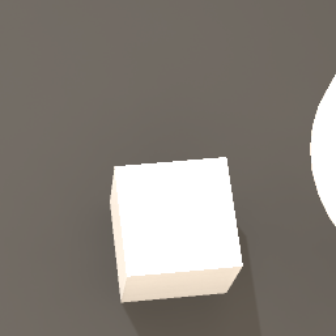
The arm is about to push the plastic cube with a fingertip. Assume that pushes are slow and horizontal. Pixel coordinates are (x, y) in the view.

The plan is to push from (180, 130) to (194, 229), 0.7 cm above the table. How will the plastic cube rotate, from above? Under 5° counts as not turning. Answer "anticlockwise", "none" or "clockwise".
clockwise
